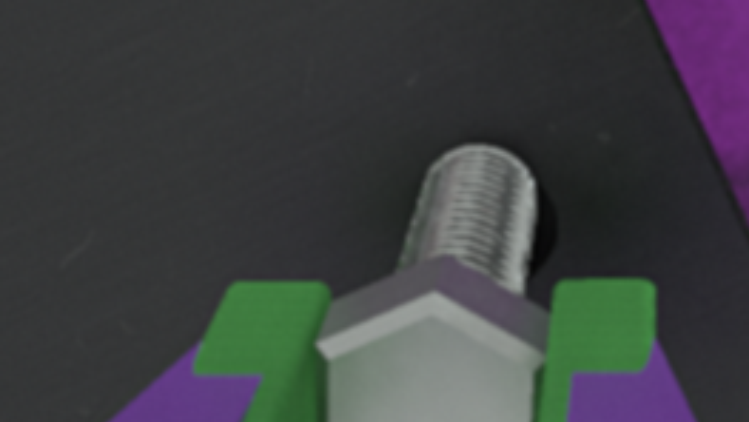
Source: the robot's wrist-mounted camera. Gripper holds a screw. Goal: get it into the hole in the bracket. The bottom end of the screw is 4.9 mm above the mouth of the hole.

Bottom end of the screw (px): (481, 194)
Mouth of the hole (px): (496, 227)
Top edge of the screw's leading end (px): (478, 144)
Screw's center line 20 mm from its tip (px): (460, 284)
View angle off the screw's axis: 26°
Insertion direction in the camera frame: [-0.04, -0.14, 0.99]
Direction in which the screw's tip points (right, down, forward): [-0.04, -0.39, 0.92]
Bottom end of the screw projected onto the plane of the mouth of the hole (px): (485, 186)
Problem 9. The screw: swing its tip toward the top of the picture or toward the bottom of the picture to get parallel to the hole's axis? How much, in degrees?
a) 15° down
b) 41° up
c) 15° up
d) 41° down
a
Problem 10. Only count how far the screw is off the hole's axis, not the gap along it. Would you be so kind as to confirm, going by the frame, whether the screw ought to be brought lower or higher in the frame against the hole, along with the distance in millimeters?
Lower, 5 mm
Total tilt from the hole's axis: 15°
